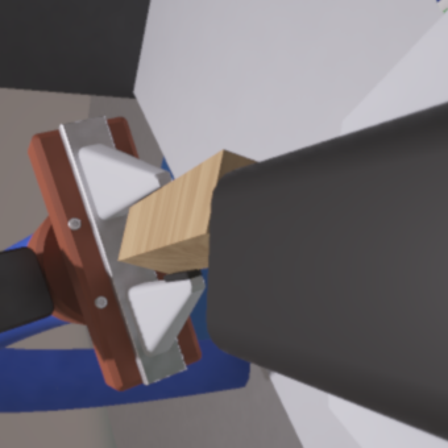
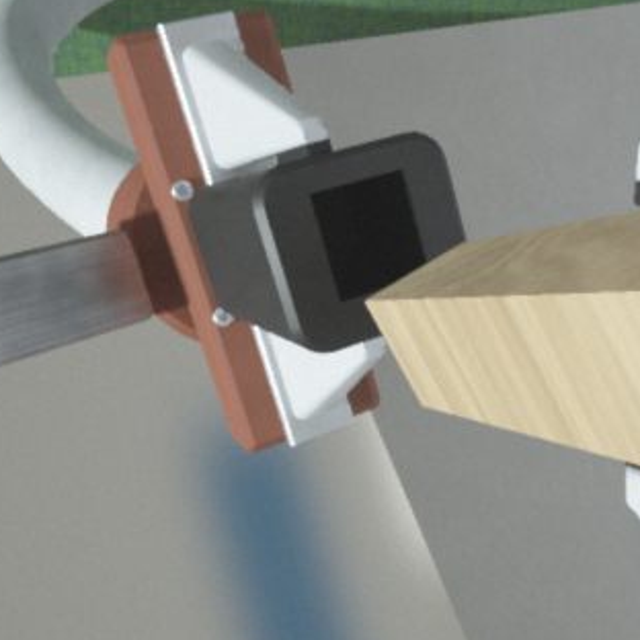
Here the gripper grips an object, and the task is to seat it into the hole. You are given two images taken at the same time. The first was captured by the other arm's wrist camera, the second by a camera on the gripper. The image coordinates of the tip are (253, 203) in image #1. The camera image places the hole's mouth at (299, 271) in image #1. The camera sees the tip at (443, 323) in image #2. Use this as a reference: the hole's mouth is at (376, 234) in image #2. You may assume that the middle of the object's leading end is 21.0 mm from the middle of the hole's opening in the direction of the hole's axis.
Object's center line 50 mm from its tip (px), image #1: (180, 230)
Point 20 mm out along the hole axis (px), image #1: (253, 268)
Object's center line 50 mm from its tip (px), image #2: (616, 329)
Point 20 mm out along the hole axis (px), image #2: (418, 234)
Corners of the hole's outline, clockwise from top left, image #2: (309, 194), (411, 166), (438, 271), (340, 302)
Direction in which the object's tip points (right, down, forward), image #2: [-0.38, -0.06, 0.92]
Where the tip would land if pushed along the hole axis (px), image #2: (396, 313)
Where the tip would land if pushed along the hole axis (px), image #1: (302, 194)
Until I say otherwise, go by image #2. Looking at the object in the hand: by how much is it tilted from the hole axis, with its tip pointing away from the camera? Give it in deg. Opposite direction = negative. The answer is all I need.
2
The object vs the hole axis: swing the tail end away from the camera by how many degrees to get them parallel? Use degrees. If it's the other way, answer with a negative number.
2
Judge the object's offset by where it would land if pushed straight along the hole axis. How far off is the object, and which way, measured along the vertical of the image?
13 mm toward the bottom
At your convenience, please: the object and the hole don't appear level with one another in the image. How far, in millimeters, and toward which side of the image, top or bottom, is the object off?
Toward the bottom, 13 mm
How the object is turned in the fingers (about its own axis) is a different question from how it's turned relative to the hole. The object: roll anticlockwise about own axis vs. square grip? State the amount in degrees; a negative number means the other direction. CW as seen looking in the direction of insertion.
31
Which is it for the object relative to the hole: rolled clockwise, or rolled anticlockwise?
Anticlockwise
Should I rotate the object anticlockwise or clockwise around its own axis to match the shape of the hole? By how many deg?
Clockwise, 12°
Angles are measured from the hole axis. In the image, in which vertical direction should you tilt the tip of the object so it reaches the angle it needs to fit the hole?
Up
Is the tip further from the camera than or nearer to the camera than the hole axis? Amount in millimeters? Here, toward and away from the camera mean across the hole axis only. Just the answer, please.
Further, 6 mm
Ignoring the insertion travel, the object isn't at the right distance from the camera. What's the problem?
It's too far from the camera.
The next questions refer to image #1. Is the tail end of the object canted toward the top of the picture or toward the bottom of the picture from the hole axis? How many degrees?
Down, 5°
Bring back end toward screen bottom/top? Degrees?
Toward screen top, 5°
